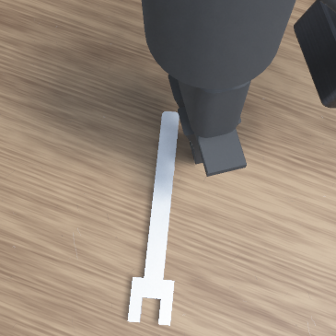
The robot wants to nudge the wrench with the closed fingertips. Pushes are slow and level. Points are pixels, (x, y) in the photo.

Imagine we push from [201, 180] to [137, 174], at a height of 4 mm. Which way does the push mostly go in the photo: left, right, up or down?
left

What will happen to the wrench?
It slides, and turns counterclockwise by about 20° (seen from above).
